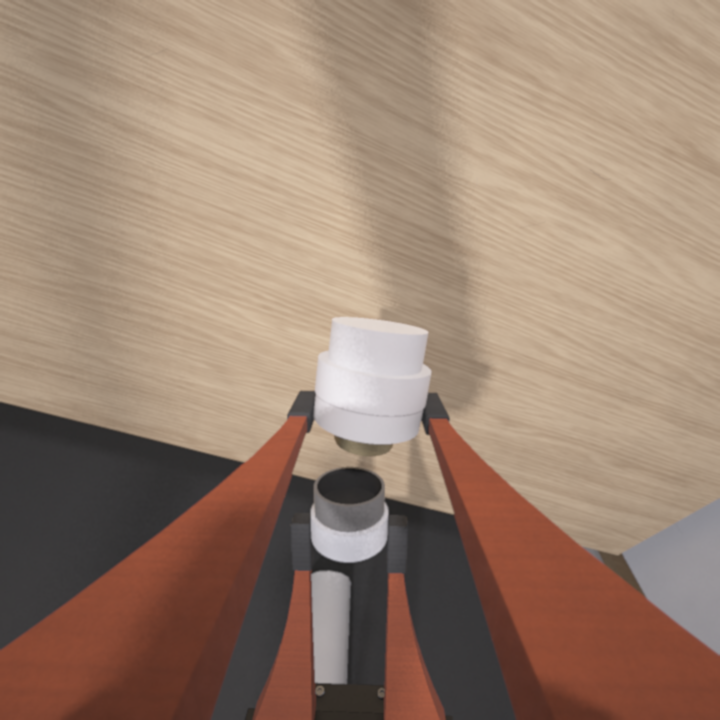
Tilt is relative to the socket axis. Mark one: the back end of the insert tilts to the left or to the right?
right
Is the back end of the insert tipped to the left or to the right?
right
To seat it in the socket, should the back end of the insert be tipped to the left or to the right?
left
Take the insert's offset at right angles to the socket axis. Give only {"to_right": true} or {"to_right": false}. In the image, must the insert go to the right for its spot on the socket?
{"to_right": false}
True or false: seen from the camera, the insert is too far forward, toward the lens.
True
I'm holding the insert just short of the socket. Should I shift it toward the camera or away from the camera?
I should shift it away from the camera.
